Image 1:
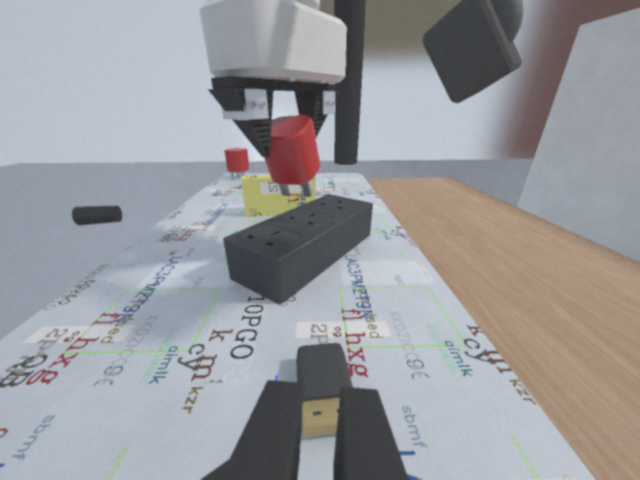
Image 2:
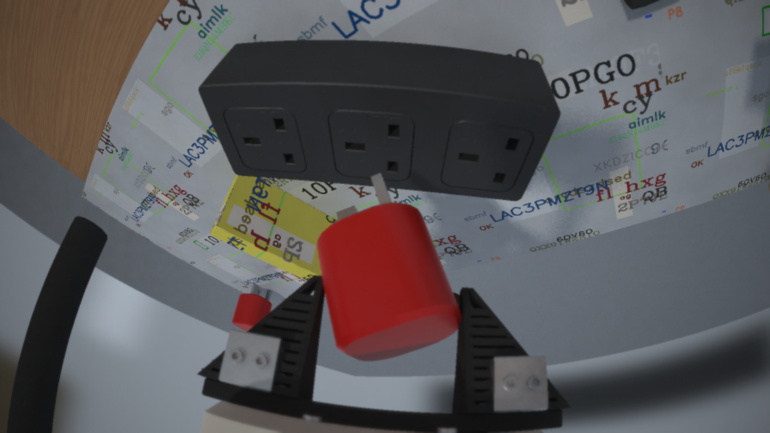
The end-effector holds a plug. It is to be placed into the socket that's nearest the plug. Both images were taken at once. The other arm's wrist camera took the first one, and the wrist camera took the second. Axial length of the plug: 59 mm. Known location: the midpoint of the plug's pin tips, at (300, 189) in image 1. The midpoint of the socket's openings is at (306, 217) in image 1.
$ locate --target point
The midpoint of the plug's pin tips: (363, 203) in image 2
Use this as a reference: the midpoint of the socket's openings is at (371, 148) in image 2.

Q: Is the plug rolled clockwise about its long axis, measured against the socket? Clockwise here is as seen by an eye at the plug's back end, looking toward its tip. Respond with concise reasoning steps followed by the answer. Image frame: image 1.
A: Across its tip, its midline runs from (287, 188) to (315, 189)
Matched to the socket, that would run from (289, 186) to (313, 192)
So it's rolled about 16° counterclockwise
Final answer: No
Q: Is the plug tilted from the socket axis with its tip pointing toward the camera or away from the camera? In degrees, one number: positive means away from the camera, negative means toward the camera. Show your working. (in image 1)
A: If it were straight, the plug would be seen about 75° from end-on
It's seen about 57° from end-on
Its back end leans 75 - 57 = 18° toward the camera, so its tip points away from the camera
Final answer: 18
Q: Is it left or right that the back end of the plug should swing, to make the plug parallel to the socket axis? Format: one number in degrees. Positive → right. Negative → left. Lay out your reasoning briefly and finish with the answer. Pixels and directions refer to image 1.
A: Tip at (300, 189)
50 mm back along its center line: (286, 136)
If it were straight, that would be at (299, 130)
The difference has a component of 12.2 px left
At about 1.25 px/mm, that's 12.2 / 1.25 = 9.8 mm
Its back end leans asin(9.8 / 50) = 11° that way, so its tip points right
Final answer: 11
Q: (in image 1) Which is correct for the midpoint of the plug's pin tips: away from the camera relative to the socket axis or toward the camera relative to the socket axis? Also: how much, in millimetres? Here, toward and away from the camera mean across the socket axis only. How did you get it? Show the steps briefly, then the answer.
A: Image 1: tip at (300, 189), socket at (306, 217)
Image 2: tip at (363, 203), socket at (371, 148)
Let g be the gap along the axis, d the offset away from image 1's camera, and s the offset to the right in image 1
s ≈ -5.0 mm
In image 1 it looks 25.6 mm out along the axis: 0.93 g + 0.36 d = 25.6
In image 2 it looks 1.3 mm across the axis (right is positive): -0.66 d - 0.75 s = 1.3
Solving: g = 26.1 mm, d = 3.7 mm
Final answer: Away, 3.7 mm
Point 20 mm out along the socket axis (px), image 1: (306, 196)
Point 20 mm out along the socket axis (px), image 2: (364, 182)
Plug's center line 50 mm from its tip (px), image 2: (397, 317)
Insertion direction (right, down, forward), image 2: [0.12, -0.82, 0.56]
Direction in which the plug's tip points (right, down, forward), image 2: [-0.25, -0.77, 0.58]
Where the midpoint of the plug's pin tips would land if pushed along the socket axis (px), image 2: (372, 158)
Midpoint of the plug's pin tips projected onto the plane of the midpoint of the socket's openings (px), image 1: (301, 215)
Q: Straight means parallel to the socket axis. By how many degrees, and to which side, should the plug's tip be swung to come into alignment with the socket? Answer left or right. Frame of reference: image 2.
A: 21 degrees, right
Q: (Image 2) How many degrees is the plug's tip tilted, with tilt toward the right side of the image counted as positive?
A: -21°
